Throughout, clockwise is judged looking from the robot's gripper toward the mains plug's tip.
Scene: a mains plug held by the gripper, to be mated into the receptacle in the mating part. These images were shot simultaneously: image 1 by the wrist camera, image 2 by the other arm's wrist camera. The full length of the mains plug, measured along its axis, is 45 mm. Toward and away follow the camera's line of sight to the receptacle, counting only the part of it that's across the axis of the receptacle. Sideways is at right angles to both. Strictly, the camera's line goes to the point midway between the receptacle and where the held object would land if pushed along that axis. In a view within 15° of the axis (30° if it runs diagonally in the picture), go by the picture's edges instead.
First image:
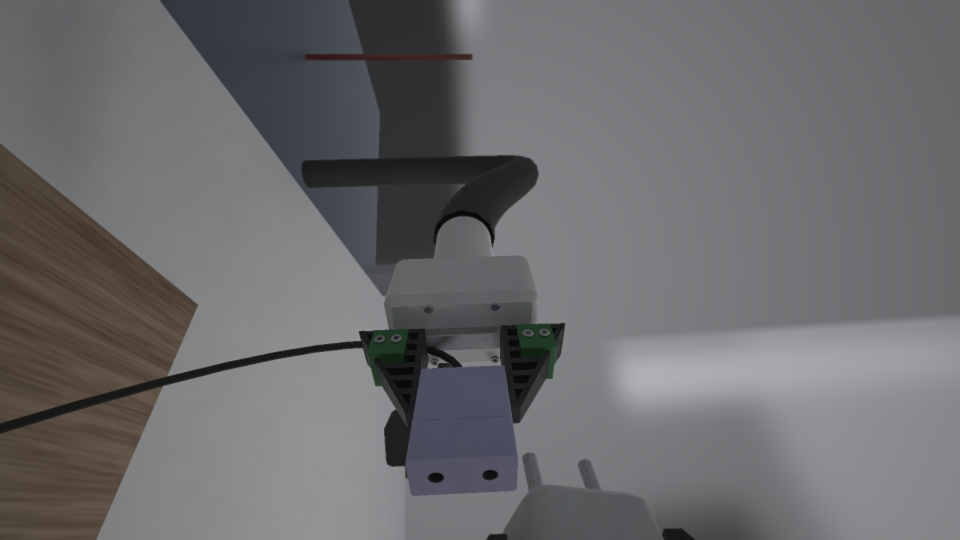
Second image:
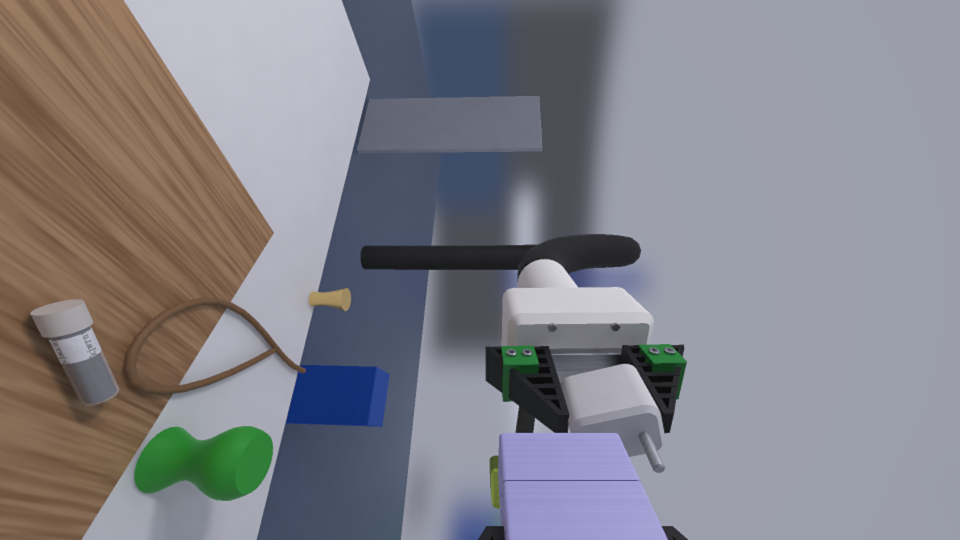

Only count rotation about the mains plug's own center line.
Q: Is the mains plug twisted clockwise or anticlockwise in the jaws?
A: clockwise
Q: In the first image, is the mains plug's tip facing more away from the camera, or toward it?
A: away
